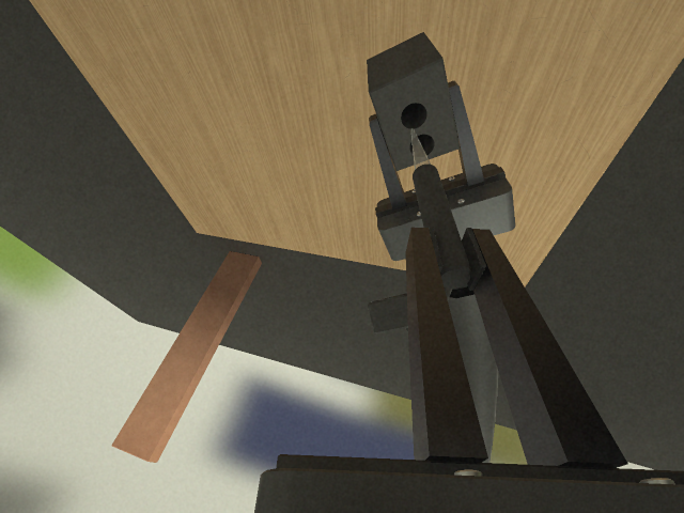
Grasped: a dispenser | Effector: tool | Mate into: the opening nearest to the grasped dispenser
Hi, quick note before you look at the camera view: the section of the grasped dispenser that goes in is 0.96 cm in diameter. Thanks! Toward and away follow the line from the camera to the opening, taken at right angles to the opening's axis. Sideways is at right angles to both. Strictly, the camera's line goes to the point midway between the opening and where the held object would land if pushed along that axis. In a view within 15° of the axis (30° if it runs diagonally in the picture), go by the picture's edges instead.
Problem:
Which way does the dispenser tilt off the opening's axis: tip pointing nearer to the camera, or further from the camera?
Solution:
Nearer

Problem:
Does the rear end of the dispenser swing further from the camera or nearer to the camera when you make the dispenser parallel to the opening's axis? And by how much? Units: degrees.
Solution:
Nearer, 2°

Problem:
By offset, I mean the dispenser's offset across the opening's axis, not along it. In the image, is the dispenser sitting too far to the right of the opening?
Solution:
No

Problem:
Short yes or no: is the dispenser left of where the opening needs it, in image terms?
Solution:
Yes

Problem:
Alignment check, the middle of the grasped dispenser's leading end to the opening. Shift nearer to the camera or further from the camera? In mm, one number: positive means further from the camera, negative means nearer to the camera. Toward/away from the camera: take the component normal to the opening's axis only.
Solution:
0.0

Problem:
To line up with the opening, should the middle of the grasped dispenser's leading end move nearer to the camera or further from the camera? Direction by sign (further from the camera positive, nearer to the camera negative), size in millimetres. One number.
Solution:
0.0

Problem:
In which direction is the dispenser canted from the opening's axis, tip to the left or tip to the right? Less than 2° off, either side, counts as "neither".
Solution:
neither

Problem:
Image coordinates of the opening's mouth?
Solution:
[413, 116]

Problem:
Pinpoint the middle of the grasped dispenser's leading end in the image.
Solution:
[412, 129]

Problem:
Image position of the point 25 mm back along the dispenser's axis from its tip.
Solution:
[417, 149]

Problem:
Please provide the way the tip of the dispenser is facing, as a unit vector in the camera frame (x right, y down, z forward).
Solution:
[0.04, -0.73, 0.68]

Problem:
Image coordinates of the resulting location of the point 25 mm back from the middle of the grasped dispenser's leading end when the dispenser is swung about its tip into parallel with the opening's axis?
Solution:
[417, 147]

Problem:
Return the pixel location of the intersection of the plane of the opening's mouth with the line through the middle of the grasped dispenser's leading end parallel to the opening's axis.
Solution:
[409, 118]
